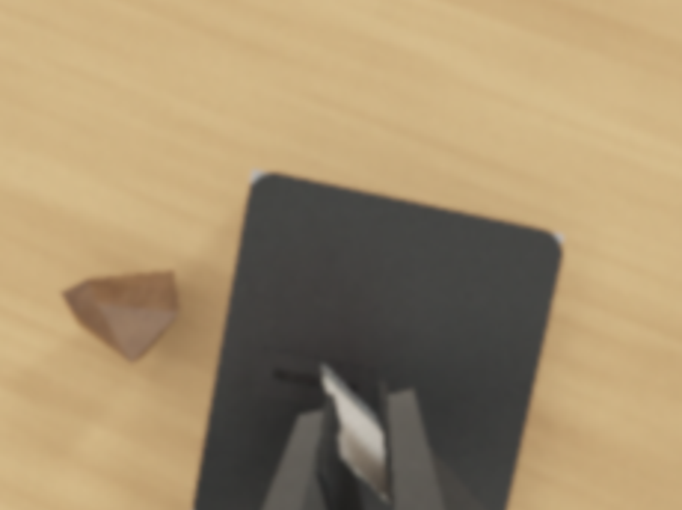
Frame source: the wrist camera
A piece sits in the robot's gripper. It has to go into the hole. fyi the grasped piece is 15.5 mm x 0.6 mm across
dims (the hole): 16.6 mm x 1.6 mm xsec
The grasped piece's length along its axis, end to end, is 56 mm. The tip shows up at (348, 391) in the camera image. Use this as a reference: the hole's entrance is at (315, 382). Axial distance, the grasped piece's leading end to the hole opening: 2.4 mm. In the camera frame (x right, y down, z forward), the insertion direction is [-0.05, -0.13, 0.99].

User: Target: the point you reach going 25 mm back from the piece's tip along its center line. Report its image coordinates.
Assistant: (359, 427)

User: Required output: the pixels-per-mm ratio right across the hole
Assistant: 5.0

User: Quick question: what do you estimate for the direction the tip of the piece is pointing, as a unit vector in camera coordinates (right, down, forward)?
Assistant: [-0.09, -0.32, 0.94]

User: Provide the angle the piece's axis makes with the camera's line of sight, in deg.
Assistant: 16

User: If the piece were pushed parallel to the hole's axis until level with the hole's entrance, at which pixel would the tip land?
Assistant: (348, 390)

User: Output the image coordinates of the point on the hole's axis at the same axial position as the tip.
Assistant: (315, 382)

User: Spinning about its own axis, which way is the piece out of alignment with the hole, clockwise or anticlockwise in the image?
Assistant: It's out clockwise.

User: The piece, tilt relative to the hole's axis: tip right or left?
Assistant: Left

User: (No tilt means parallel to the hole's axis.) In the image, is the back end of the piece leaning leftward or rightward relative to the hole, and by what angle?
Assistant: Rightward, 3°

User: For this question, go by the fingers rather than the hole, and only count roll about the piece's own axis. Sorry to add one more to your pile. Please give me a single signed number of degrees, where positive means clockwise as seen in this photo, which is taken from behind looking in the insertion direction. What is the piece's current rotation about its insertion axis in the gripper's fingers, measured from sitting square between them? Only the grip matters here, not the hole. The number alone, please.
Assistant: -30

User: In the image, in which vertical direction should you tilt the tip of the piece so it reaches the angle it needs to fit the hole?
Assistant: Down

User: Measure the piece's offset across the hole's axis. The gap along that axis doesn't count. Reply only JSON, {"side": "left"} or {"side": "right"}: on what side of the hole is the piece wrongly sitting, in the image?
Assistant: {"side": "right"}

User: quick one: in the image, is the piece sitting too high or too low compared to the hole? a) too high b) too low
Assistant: b

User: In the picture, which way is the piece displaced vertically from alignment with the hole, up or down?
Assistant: Down
